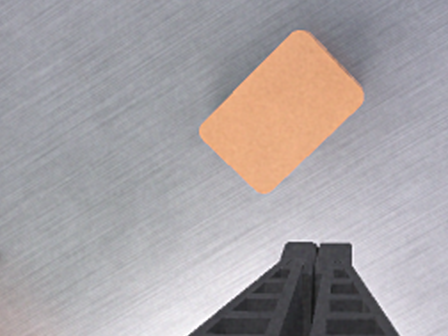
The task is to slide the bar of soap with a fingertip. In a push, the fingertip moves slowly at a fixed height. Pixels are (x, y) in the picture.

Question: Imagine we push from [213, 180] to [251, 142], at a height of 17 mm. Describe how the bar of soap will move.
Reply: It slides along with almost no turn.
